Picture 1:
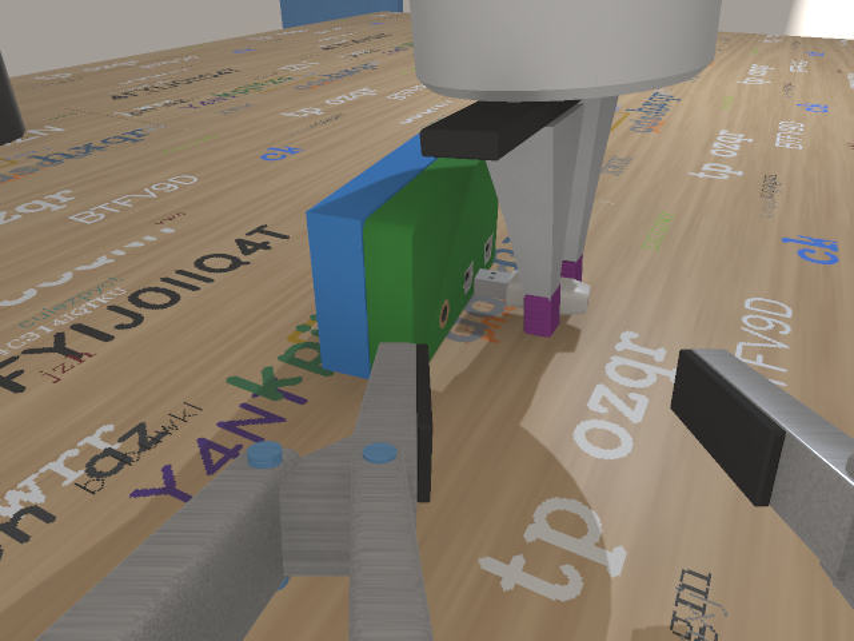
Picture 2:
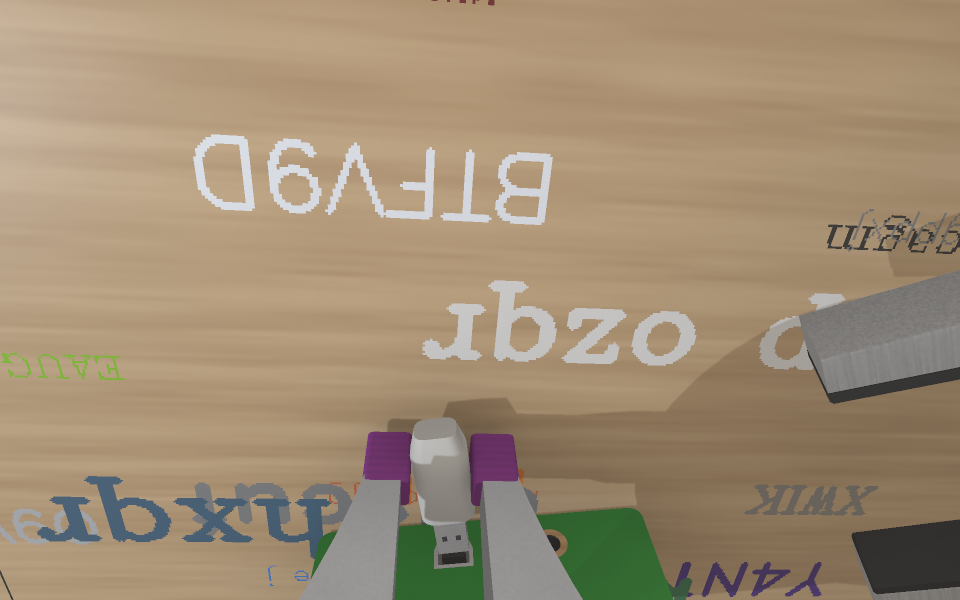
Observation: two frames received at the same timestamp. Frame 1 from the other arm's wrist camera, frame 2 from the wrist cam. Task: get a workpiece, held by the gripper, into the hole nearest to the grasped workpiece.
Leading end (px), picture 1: [476, 282]
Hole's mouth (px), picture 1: [468, 278]
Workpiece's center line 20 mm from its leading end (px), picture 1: [531, 290]
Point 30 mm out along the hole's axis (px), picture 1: [551, 293]
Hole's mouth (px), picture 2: [453, 551]
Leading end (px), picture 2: [453, 541]
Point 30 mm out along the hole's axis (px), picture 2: [444, 468]
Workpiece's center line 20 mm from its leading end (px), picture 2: [444, 487]
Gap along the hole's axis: 3.1 mm
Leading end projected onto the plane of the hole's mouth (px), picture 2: [454, 549]
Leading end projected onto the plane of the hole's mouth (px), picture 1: [468, 280]

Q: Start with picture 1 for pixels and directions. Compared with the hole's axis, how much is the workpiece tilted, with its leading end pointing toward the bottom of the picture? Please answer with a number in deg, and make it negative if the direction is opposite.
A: +1

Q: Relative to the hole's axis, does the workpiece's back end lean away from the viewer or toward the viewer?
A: Away

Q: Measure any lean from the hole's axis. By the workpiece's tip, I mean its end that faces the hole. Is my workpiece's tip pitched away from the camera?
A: No.

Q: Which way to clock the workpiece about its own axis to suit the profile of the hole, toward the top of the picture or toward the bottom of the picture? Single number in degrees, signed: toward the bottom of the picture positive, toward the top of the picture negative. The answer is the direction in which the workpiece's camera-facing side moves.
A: 0
